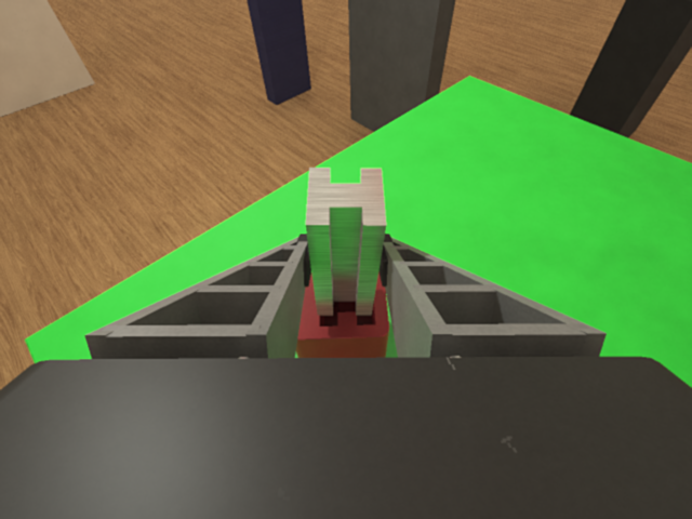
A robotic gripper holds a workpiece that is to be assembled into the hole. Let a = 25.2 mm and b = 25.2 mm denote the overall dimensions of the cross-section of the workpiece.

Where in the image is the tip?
[344, 291]
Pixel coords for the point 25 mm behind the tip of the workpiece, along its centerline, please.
[344, 264]
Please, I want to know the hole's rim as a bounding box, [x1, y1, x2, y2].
[319, 278, 375, 326]
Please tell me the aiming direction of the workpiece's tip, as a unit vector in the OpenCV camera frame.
[-0.02, 0.54, 0.84]
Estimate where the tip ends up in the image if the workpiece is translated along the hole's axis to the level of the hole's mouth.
[344, 297]
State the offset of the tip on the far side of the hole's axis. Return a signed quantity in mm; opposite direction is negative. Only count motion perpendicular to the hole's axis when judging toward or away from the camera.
2.2
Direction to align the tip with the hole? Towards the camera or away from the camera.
Towards
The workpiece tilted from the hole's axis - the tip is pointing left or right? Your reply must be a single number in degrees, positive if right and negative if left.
-2
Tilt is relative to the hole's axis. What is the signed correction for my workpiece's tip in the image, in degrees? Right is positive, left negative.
2°
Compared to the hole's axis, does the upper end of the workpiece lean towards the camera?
Yes
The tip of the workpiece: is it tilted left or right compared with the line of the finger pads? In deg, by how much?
0 deg
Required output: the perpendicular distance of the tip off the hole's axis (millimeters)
2.4
